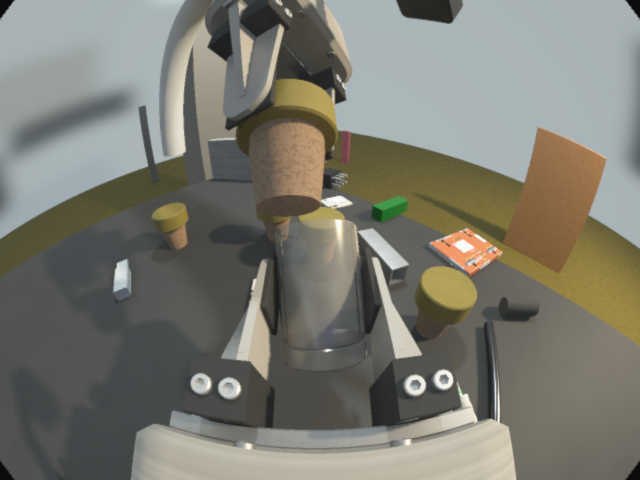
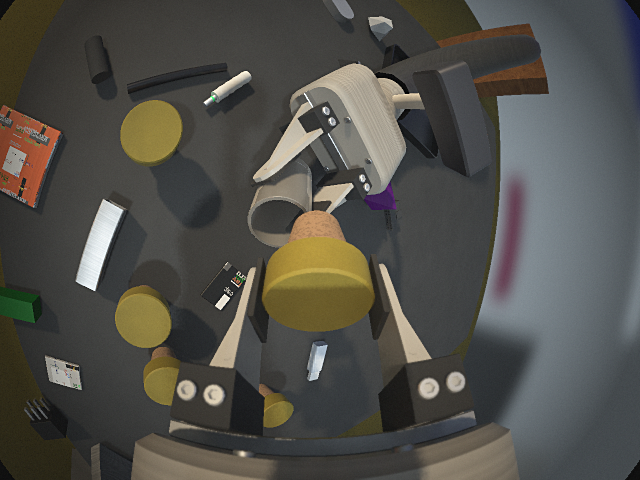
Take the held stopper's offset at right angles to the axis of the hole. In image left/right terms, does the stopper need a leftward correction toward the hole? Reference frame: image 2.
Yes
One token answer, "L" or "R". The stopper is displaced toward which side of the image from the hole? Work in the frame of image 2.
R
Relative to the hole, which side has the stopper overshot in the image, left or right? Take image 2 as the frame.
Right
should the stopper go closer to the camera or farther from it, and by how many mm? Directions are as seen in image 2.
farther from the camera, 2.4 mm
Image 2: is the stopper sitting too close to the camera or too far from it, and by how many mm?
too close to the camera, 2.4 mm
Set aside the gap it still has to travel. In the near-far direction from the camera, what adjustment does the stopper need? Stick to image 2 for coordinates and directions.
Move it farther from the camera.
